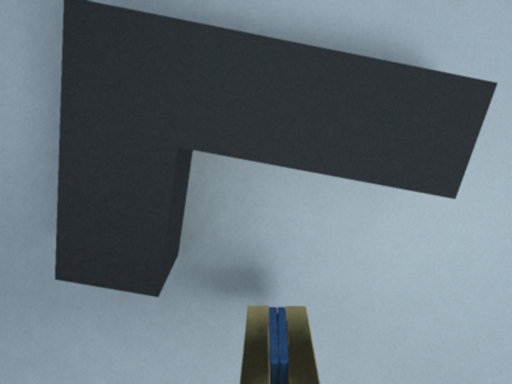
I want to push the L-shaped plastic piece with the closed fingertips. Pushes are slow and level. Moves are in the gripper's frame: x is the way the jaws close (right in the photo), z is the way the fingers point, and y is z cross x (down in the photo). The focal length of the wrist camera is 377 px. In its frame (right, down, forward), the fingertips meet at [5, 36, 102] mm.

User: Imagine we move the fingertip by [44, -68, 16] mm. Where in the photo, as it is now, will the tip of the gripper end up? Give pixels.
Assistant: [489, 53]

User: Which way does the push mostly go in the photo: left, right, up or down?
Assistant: up

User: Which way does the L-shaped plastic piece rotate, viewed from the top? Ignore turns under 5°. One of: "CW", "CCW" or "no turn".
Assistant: CCW

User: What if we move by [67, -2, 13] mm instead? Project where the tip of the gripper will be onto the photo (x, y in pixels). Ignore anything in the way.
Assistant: [500, 290]
